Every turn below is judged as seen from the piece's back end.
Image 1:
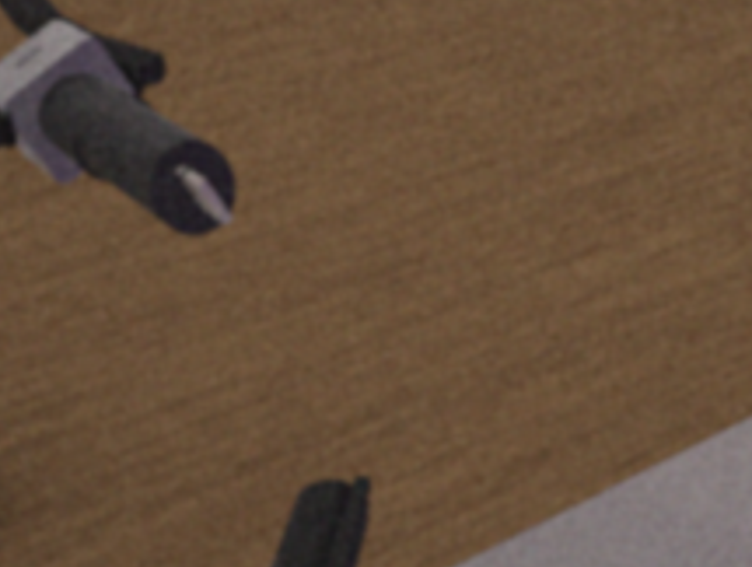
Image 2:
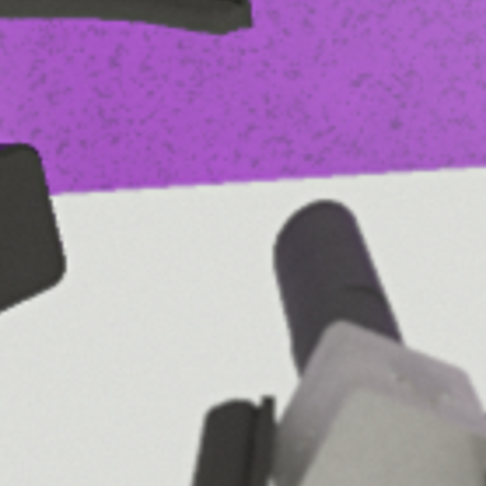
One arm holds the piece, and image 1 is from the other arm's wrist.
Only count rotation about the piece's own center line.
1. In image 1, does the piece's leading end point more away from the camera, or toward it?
toward
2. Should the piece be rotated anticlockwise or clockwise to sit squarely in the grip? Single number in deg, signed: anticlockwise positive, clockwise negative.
24
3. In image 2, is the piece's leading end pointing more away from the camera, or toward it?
away
